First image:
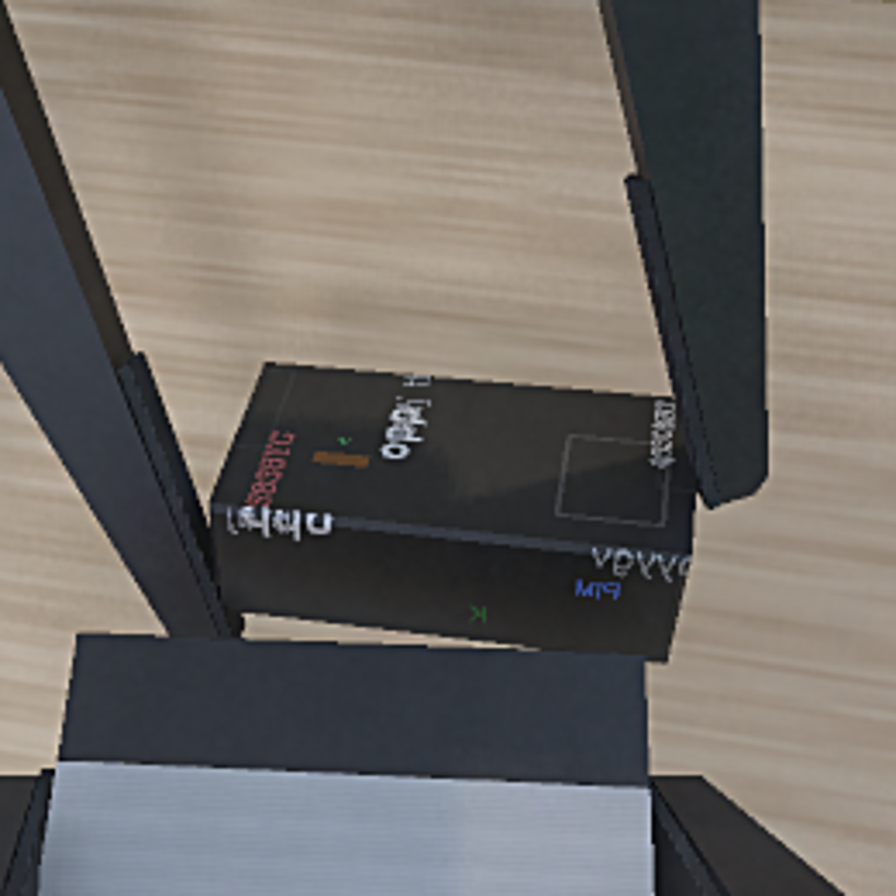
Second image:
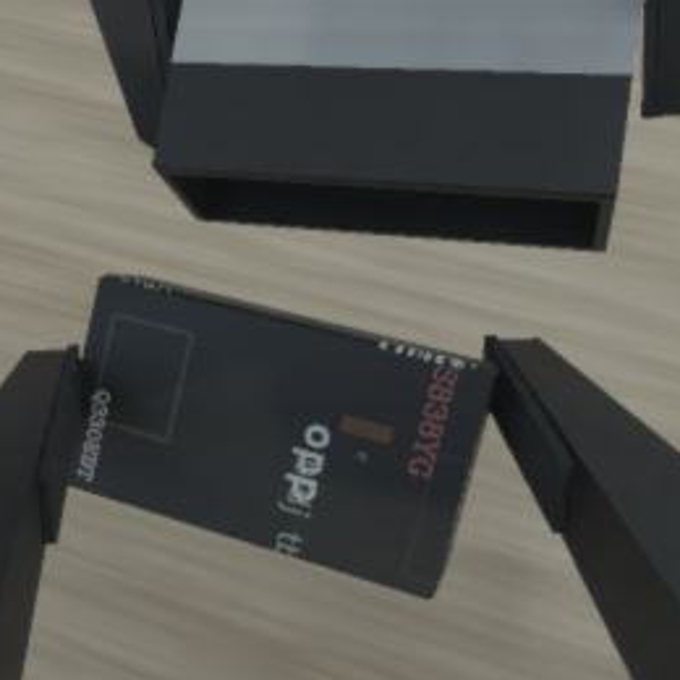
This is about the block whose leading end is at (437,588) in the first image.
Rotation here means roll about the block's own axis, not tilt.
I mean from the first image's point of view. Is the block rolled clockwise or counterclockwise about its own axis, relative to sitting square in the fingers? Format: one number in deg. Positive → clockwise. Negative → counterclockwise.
18

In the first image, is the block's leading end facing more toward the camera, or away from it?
toward

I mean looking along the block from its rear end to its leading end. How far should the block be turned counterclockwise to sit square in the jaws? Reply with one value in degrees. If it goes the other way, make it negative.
-18

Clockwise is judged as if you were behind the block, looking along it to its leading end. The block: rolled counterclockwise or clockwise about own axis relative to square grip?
counterclockwise

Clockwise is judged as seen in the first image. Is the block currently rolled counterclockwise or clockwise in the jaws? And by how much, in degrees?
clockwise, 18°
